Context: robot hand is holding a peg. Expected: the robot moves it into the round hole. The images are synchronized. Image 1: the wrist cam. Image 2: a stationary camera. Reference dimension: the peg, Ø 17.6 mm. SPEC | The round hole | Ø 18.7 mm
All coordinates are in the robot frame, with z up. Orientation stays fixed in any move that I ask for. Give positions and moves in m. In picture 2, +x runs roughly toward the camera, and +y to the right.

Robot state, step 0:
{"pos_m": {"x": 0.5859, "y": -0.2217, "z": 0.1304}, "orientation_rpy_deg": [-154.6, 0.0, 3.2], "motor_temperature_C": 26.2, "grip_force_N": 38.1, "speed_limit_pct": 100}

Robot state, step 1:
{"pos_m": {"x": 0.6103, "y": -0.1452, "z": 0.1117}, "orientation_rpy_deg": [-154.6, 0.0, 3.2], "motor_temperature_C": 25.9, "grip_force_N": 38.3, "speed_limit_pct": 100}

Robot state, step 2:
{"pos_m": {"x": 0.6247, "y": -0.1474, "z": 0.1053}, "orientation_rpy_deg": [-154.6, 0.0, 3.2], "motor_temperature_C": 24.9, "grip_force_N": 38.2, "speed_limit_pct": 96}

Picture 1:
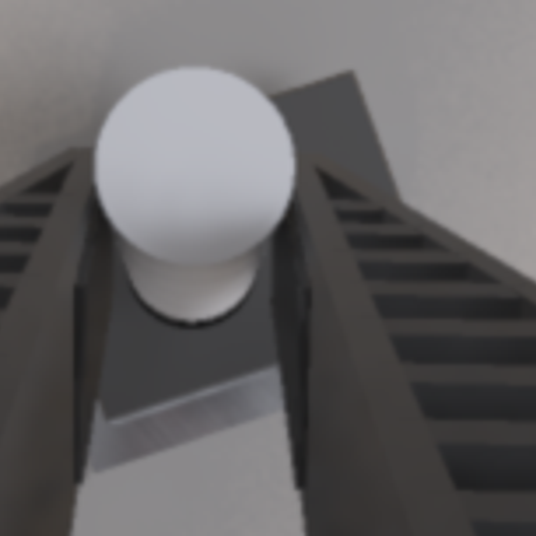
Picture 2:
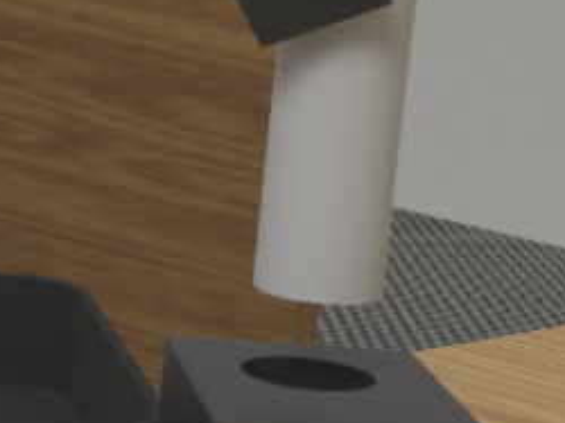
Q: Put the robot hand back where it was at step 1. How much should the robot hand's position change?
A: {"x": -0.0144, "y": 0.0022, "z": 0.0064}
